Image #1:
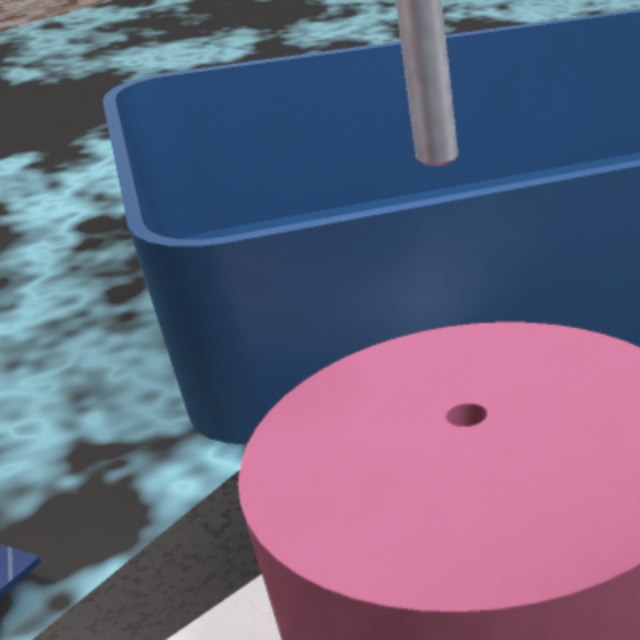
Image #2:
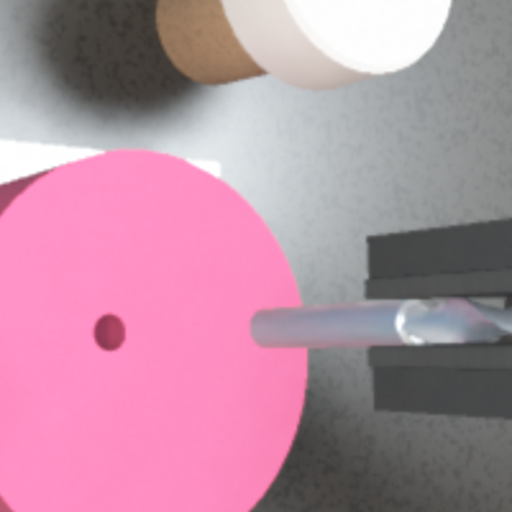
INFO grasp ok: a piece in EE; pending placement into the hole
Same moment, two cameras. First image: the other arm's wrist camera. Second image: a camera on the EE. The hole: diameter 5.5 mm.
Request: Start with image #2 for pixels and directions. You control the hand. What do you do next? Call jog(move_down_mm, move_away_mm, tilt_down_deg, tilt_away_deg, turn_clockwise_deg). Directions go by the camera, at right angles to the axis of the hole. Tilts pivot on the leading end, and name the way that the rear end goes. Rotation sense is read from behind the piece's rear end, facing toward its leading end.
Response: jog(0.0, -0.3, 0, 0, 0)
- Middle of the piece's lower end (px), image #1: (437, 159)
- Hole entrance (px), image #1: (466, 415)
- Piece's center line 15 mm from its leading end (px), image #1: (420, 19)
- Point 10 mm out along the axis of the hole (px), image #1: (458, 350)
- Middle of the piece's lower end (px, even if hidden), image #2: (262, 328)
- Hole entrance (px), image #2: (109, 332)
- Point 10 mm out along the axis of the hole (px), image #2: (146, 331)
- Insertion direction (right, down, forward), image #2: [-0.44, 0.05, 0.90]
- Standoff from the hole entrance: 35 mm
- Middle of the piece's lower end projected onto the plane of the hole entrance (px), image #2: (111, 332)
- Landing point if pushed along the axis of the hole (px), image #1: (468, 415)
